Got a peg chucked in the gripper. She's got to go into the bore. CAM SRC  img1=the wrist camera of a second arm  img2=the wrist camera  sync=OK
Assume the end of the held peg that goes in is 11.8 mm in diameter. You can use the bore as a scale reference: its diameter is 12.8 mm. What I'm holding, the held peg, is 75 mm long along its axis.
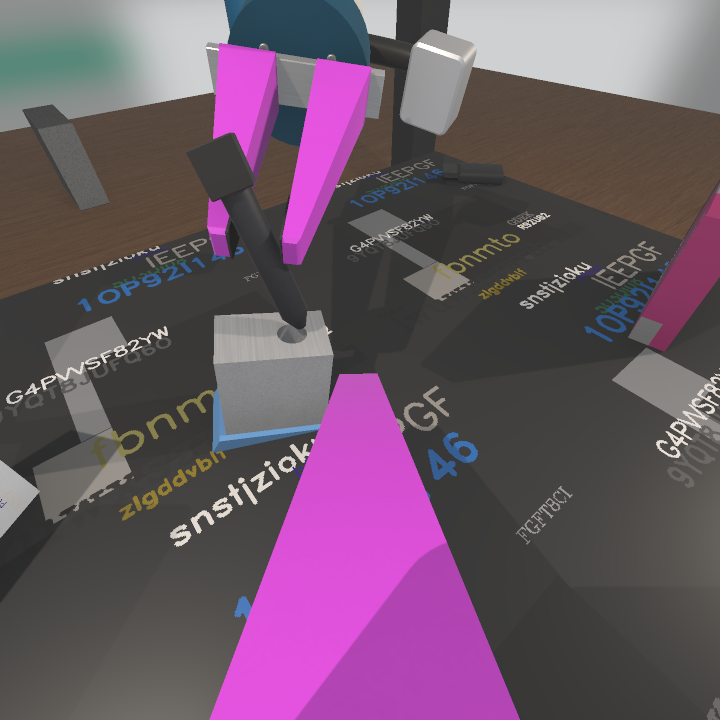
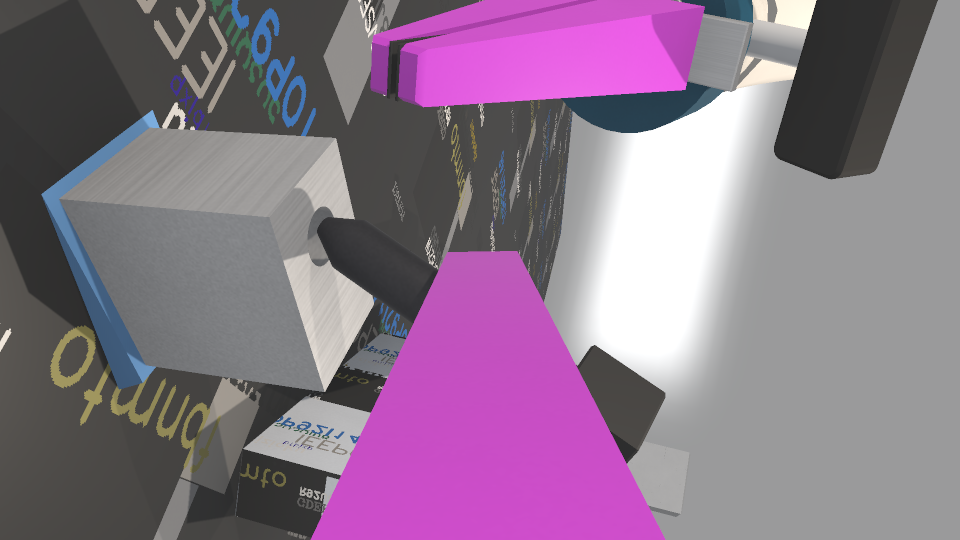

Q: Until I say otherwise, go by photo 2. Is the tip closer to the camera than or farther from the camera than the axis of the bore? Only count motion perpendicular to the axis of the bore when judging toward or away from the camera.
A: closer
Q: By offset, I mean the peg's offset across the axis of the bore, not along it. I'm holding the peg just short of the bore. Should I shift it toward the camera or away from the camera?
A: I should shift it away from the camera.
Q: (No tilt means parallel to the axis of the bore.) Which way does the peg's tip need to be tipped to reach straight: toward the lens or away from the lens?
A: Away from the lens, by 2°.
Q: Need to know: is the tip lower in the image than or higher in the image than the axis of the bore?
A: higher
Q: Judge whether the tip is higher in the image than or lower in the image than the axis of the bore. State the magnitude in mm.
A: 2 mm higher
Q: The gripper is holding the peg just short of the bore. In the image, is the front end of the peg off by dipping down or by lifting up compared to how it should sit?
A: up
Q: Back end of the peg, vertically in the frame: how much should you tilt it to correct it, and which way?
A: 28°, up
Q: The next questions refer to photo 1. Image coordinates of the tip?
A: (301, 326)
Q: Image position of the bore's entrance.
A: (292, 333)
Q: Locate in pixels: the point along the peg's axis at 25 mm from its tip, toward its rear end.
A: (276, 274)
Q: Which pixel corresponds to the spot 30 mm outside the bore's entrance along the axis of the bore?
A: (292, 273)
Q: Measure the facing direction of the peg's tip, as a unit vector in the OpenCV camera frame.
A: [0.33, 0.79, 0.52]
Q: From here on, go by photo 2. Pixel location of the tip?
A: (323, 225)
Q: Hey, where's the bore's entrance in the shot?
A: (322, 236)
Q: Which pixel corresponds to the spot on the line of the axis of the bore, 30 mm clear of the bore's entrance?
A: (458, 249)
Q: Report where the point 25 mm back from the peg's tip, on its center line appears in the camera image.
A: (421, 293)
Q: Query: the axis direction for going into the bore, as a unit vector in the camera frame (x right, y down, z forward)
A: [-0.97, -0.09, 0.24]
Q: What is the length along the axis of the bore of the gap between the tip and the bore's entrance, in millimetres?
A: 2
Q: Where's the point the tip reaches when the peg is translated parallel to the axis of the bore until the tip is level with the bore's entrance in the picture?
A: (314, 224)
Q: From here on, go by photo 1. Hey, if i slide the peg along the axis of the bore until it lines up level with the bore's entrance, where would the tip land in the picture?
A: (301, 330)
